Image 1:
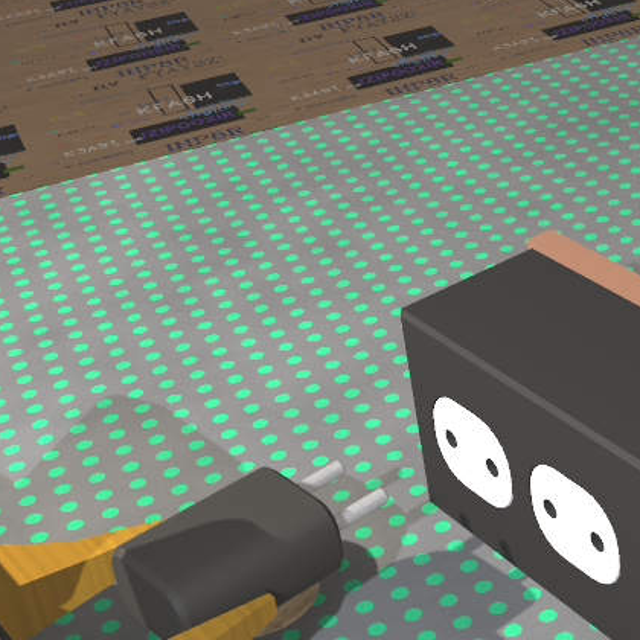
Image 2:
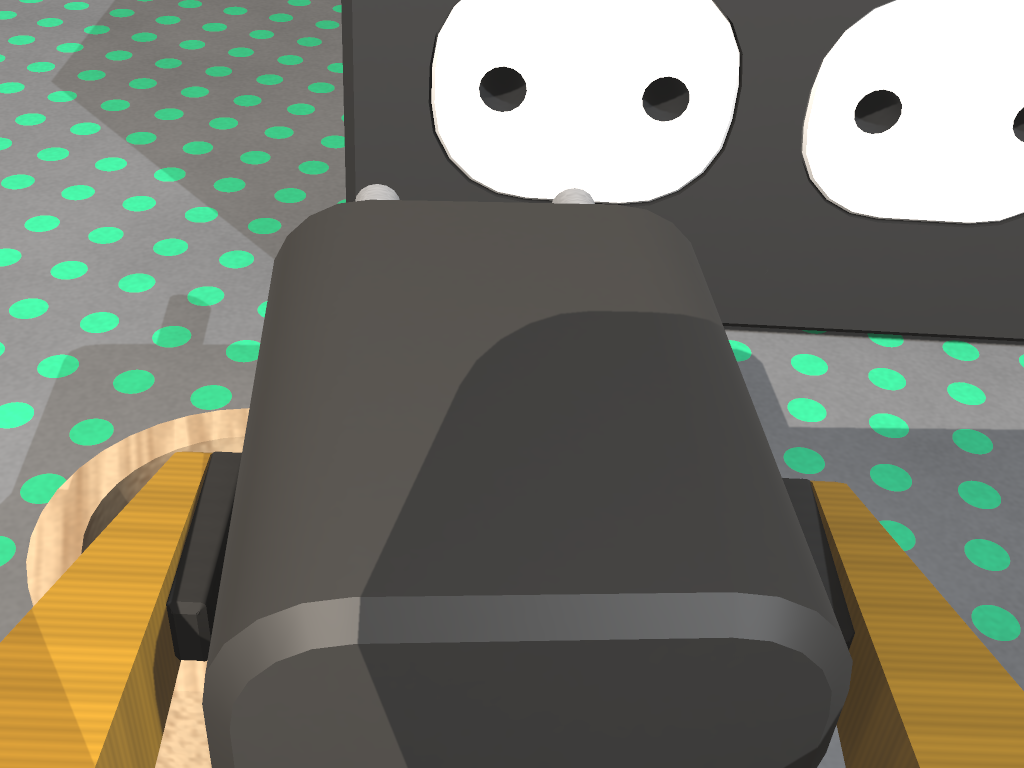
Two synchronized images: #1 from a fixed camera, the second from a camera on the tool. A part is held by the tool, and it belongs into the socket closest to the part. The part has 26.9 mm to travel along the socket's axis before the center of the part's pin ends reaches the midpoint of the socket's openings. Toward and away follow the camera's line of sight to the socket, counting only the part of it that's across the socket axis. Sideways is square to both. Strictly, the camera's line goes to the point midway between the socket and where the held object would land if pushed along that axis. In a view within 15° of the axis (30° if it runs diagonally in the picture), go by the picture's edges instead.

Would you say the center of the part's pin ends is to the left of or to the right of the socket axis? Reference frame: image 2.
left

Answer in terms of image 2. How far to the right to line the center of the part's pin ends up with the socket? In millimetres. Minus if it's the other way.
12.0

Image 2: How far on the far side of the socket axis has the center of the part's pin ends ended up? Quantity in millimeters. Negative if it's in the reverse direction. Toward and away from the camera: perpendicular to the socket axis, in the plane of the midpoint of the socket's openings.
-0.8

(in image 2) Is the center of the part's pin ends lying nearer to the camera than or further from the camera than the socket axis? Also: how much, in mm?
nearer, 0.8 mm

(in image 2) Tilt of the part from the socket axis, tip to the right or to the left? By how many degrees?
left, 4 degrees

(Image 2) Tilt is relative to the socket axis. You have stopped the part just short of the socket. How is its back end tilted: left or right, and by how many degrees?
Right, 4°
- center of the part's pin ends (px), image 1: (362, 480)
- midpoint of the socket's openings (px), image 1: (471, 453)
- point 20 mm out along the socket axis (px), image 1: (409, 486)
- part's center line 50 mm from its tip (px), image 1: (196, 578)
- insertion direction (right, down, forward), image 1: [0.73, -0.34, 0.60]
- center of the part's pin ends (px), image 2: (475, 203)
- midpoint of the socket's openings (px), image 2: (584, 94)
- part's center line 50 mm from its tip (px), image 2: (515, 580)
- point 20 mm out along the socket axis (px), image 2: (594, 173)
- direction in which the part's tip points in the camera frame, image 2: [-0.07, -0.60, 0.79]
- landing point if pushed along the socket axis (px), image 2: (481, 92)
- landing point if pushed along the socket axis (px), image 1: (446, 436)

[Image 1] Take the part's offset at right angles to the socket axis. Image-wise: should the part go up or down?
Down

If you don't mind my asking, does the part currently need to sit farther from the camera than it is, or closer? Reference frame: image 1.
closer

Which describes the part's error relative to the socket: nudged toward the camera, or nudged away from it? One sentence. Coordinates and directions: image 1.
It's nudged away from the camera.

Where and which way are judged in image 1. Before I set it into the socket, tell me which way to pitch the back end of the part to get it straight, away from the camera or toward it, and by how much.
Away from the camera by 3°
